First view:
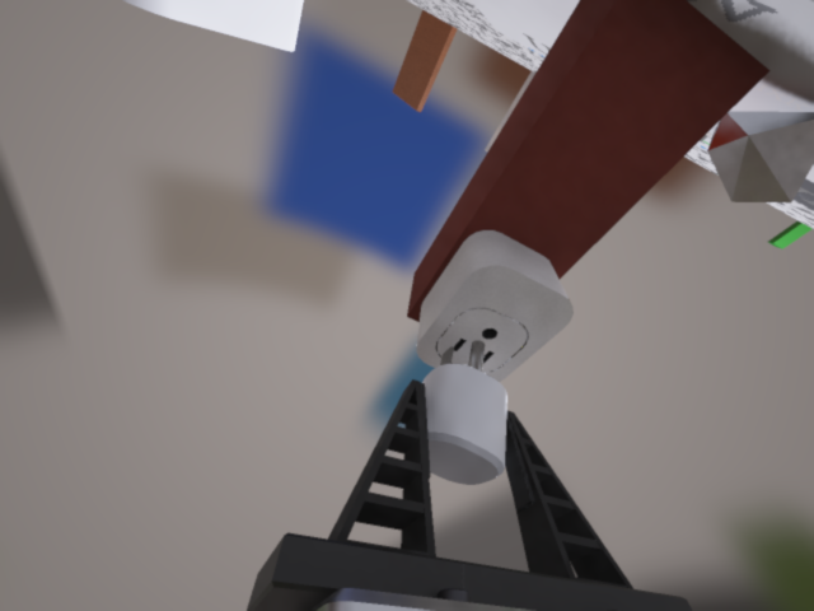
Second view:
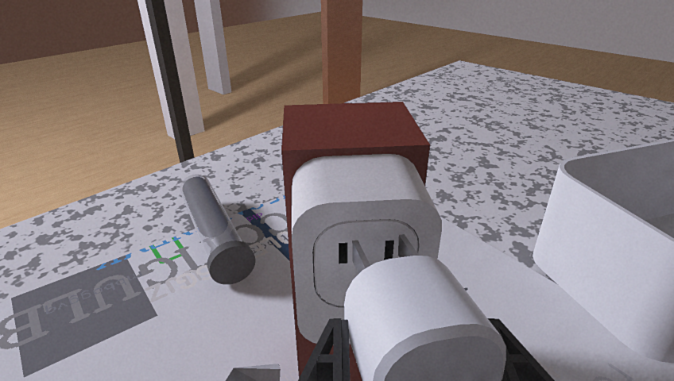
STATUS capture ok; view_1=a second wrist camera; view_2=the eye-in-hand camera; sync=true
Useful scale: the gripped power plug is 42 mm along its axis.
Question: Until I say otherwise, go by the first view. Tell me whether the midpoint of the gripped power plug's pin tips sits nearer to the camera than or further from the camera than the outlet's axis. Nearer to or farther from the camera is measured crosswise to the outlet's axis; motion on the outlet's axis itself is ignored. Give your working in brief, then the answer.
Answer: The first view: tip at (469, 351), outlet at (480, 343)
The second view: tip at (377, 263), outlet at (365, 266)
Let g be the gap along the axis, d the offset away from the first view's camera, and s the offset to the right in the first view
s ≈ -4.3 mm
In the first view it looks 2.8 mm out along the axis: 0.71 g + 0.71 d + 0.02 s = 2.8
In the second view it looks -0.2 mm out along the axis: 0.67 g - 0.67 d + 0.33 s = -0.2
Solving: g = 2.9 mm, d = 1.1 mm
Final answer: Further

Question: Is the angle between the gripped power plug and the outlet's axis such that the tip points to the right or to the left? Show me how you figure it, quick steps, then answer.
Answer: Tip at (469, 351)
30 mm back along its center line: (457, 424)
If it were straight, that would be at (474, 424)
The difference has a component of 17.2 px to the left
At about 3.32 px/mm, that's 17.2 / 3.32 = 5.2 mm
Its rear end leans asin(5.2 / 30) = 10° that way, so its tip points to the right
Final answer: Right

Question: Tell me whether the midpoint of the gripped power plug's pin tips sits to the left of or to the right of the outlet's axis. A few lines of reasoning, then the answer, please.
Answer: Tip at (469, 351), outlet at (480, 343)
Gap along the axis ≈ 3.0 mm
Pushed straight in, it lands at (469, 346)
Its miss has a component of 11.4 px to the left
Scale that way ≈ 2.66 px/mm
Offset = 11.4 / 2.66 = 4.3 mm
Final answer: Left

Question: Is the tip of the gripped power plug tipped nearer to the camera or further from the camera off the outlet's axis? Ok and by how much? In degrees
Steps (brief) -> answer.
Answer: If it were straight, the gripped power plug would be seen about 47° from end-on
It's seen about 49° from end-on
Its rear end leans 49 - 47 = 2° further from the camera, so its tip points nearer to the camera
Final answer: Nearer, 2 degrees
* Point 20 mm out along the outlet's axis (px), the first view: (485, 386)
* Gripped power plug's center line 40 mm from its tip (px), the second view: (438, 379)
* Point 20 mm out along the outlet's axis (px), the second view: (377, 321)
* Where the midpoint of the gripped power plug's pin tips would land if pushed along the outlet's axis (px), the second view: (375, 256)
